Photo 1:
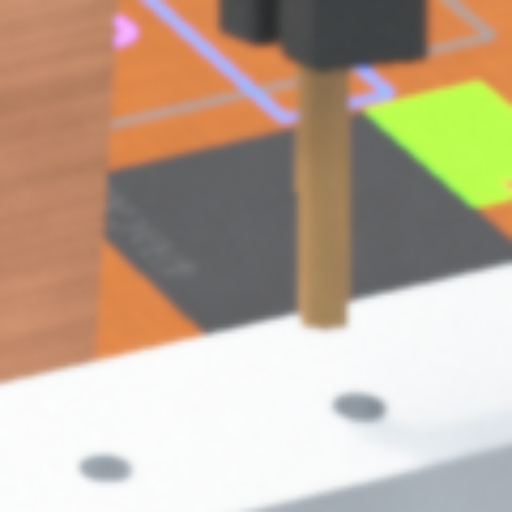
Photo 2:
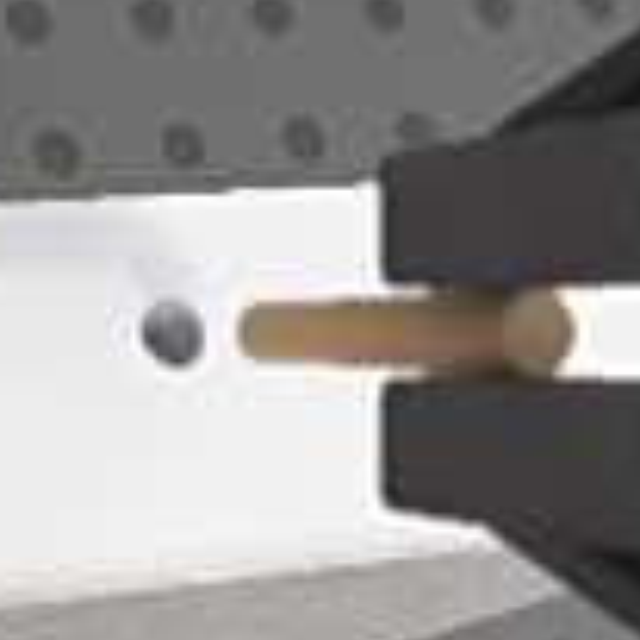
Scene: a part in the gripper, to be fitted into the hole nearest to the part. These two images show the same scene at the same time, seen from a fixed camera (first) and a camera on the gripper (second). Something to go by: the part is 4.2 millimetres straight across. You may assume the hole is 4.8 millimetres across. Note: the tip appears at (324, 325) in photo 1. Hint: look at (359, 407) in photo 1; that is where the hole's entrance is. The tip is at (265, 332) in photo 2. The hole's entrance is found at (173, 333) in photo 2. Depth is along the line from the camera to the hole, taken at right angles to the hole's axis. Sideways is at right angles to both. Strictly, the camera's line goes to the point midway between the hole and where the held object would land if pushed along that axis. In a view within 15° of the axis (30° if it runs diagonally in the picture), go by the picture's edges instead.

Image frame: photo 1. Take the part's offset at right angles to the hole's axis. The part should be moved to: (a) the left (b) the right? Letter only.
b
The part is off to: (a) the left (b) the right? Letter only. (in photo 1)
a
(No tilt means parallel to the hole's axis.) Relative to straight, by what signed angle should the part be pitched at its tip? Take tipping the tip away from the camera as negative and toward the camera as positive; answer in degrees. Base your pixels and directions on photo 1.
-18°
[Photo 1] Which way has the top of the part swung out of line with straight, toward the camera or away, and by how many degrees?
Away from the camera, 18°
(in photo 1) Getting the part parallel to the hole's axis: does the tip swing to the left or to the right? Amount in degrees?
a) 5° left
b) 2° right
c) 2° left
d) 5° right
a
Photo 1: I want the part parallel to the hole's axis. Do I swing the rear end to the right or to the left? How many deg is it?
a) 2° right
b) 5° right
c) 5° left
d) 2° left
b
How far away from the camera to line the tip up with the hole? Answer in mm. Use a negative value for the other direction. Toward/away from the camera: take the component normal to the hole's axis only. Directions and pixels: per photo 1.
-0.6
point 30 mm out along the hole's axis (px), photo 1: (387, 80)
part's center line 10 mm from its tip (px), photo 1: (323, 203)
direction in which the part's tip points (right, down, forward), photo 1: [0.02, 0.98, 0.20]
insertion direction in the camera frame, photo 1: [-0.03, 0.87, 0.49]
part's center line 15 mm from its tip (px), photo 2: (387, 332)
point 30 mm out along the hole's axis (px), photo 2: (431, 154)
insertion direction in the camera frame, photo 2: [-0.31, 0.31, 0.90]
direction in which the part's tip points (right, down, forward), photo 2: [-0.26, 0.00, 0.97]
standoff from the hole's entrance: 6.9 mm
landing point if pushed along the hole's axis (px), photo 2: (213, 365)
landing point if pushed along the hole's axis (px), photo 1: (318, 399)
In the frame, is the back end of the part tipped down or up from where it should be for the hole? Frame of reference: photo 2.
down
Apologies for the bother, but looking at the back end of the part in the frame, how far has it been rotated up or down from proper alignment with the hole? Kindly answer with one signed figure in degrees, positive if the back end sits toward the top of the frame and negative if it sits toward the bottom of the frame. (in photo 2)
-14°
